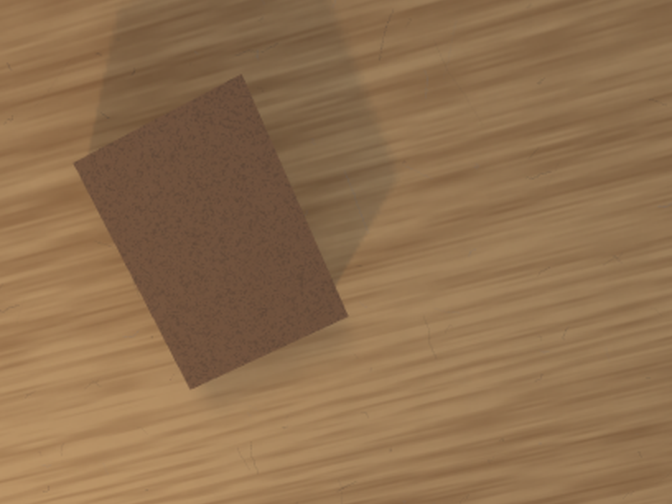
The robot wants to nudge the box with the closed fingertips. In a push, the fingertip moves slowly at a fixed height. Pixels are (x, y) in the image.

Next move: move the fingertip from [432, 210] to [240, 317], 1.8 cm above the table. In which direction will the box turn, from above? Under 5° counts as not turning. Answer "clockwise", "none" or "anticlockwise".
clockwise
